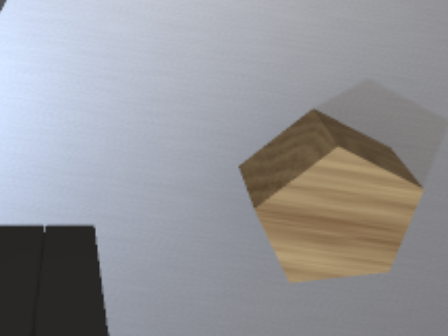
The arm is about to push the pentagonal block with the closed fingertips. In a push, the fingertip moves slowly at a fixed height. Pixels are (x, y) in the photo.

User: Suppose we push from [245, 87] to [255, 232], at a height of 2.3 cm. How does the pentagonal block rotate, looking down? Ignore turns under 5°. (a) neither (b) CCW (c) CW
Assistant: b
